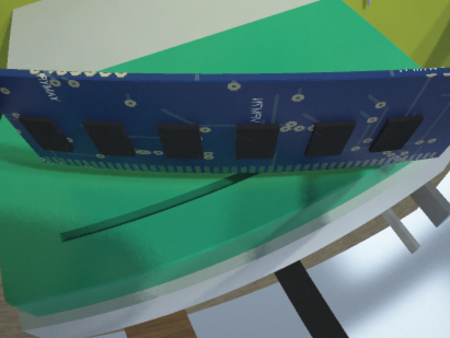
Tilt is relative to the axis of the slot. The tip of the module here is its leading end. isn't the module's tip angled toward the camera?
no
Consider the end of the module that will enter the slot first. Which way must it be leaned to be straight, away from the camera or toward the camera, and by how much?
Toward the camera, 8°
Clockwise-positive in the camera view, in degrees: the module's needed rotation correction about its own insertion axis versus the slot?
-24°
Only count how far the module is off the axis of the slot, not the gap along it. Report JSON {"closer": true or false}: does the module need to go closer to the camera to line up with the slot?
{"closer": false}
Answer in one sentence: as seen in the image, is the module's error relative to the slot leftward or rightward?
Its error is leftward.
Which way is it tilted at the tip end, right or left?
left
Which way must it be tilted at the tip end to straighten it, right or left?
right
